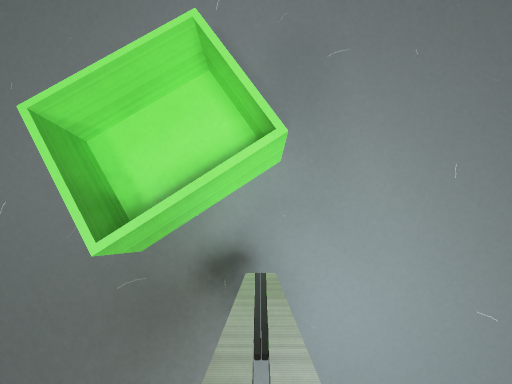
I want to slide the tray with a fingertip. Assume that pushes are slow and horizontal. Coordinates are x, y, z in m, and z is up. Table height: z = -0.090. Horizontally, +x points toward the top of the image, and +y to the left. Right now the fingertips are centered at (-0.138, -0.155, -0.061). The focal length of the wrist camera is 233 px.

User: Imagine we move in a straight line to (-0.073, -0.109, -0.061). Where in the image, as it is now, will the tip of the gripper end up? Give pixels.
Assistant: (174, 146)

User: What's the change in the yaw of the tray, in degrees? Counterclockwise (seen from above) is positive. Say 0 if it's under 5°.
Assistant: 0
